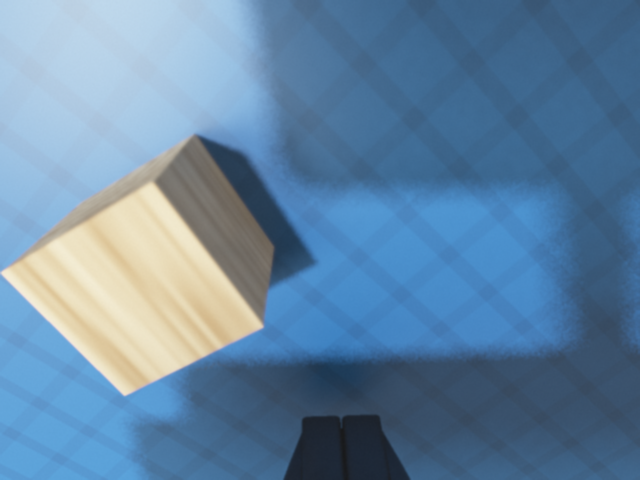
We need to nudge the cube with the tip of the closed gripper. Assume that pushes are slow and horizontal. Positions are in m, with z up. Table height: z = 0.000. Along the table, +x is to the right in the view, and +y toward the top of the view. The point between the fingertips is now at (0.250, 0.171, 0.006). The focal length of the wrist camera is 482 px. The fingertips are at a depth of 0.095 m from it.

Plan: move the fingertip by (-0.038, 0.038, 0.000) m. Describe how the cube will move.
It slides, and turns clockwise by about 35° (seen from above).

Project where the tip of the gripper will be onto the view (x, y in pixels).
(108, 260)
